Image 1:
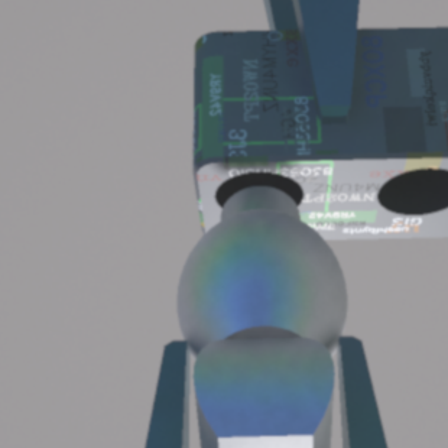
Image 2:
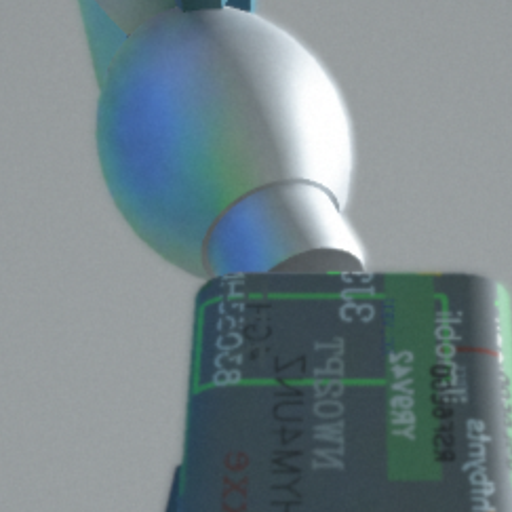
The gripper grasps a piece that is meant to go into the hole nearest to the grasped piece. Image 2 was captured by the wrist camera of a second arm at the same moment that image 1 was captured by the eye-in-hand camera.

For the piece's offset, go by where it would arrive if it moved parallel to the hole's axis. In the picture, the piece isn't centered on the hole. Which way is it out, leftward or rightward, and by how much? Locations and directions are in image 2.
Leftward, 2.0 mm

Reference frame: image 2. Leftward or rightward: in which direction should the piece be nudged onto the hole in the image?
Rightward

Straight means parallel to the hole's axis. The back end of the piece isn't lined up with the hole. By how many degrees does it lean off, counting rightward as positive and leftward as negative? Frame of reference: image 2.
-24°

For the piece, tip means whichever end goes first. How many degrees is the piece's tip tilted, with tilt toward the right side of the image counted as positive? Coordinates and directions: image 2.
24°
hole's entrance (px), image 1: (259, 196)
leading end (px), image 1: (260, 218)
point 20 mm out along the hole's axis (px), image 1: (261, 289)
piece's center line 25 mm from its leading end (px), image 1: (262, 305)
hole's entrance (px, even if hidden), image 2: (321, 341)
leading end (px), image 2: (303, 295)
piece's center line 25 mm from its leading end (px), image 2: (220, 140)
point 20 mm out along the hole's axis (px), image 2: (323, 197)
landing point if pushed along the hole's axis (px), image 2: (302, 341)
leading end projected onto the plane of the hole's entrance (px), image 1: (259, 190)
